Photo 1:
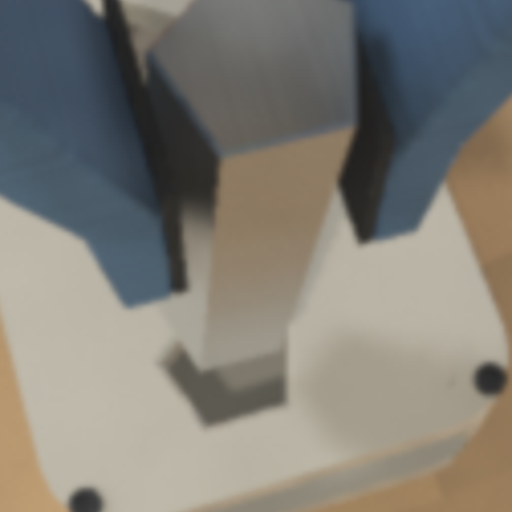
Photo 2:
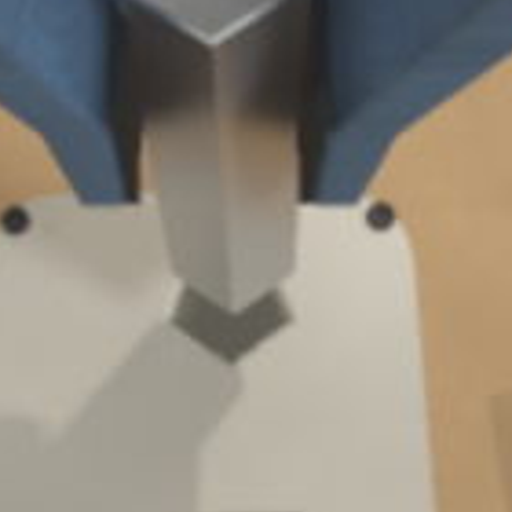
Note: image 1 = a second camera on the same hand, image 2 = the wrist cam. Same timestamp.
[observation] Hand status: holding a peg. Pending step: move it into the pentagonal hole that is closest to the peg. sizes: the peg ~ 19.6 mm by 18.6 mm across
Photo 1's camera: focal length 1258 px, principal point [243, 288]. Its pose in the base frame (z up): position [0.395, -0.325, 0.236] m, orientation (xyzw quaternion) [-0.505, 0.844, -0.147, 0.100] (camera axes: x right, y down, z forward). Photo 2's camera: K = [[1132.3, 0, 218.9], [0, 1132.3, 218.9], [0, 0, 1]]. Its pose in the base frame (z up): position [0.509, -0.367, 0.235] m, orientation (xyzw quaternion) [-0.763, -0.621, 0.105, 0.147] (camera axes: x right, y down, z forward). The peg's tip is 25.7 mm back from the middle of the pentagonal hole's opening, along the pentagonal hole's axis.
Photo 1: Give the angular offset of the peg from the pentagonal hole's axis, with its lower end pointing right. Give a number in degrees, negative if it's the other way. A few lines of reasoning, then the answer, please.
Lower end at [225, 308]
50 mm back along its center line: [244, 175]
If it were straight, that would be at [209, 154]
The difference has a component of 33.0 px right
At about 9.23 px/mm, that's 33.0 / 9.23 = 3.6 mm
Its tail end leans asin(3.6 / 50) = 4° that way, so its lower end points left
=> -4
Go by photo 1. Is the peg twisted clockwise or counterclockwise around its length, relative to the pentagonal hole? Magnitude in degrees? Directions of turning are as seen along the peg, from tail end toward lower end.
1 degree clockwise
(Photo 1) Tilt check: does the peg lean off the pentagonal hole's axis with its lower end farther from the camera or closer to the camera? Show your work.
If it were straight, the peg would be seen about 20° from end-on
It's seen about 17° from end-on
Its tail end leans 20 - 17 = 3° closer to the camera, so its lower end points farther from the camera
=> Farther
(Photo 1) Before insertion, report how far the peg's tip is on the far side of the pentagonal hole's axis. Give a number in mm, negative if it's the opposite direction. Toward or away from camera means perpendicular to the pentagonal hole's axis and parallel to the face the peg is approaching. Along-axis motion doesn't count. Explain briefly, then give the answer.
Photo 1: lower end at [225, 308], pentagonal hole at [230, 361]
Photo 2: lower end at [233, 256], pentagonal hole at [228, 301]
Let g be the gap along the axis, d the offset away from photo 1's camera, and s the offset to the right in photo 1
s ≈ 0.0 mm
In photo 1 it looks 7.8 mm out along the axis: 0.3 g + 0.96 d = 7.8
In photo 2 it looks 7.3 mm out along the axis: 0.29 g - 0.95 d + 0.08 s = 7.3
Solving: g = 25.6 mm, d = 0.1 mm
=> 0.1
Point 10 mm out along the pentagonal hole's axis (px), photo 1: [228, 342]
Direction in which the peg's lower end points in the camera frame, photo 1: [-0.06, 0.30, 0.95]
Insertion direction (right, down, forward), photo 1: [0.02, 0.35, 0.94]
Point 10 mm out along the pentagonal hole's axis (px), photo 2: [230, 284]
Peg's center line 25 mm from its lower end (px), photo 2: [228, 187]
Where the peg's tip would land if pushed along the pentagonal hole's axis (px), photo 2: [228, 301]
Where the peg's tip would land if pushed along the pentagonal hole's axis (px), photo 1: [230, 360]
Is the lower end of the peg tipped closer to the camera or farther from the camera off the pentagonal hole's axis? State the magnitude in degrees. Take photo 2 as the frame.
4 degrees closer
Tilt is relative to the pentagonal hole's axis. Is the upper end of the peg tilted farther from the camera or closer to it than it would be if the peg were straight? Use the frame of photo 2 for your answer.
farther
